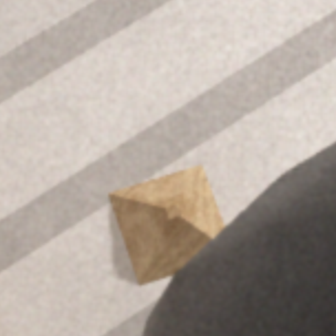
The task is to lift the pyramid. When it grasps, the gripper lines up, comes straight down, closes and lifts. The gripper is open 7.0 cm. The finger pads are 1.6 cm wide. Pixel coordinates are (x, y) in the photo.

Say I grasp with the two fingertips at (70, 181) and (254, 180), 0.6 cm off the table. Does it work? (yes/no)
no
